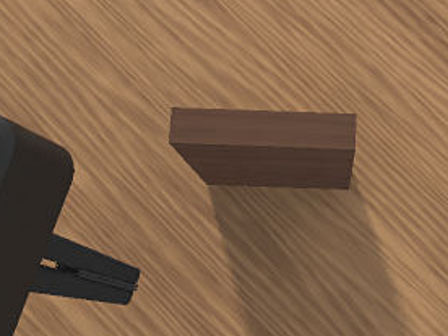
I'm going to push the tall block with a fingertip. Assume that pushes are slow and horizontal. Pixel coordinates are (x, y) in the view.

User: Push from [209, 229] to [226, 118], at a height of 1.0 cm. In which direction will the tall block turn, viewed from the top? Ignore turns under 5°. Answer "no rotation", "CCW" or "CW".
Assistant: CW
